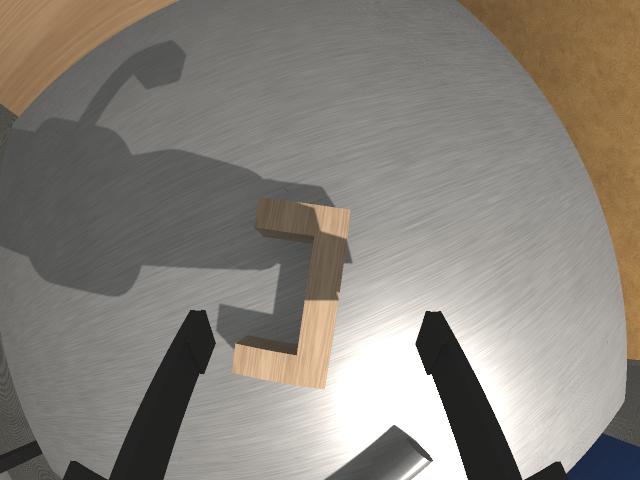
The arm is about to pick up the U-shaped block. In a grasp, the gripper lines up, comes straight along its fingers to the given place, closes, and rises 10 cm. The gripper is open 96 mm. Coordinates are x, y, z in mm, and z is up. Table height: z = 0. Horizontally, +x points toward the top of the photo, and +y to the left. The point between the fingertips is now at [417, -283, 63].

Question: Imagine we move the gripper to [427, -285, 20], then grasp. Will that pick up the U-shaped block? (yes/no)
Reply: yes

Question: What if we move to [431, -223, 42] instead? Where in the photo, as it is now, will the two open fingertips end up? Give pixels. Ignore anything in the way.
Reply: [139, 288] and [293, 298]

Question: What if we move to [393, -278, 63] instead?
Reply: [205, 373] and [409, 376]

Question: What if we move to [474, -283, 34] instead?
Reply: [233, 221] and [397, 222]

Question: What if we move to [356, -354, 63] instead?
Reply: [364, 445] and [517, 409]

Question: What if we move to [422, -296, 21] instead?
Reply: [258, 310] and [414, 308]

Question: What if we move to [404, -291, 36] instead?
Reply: [244, 343] and [414, 341]

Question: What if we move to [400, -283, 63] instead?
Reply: [212, 361] and [418, 361]
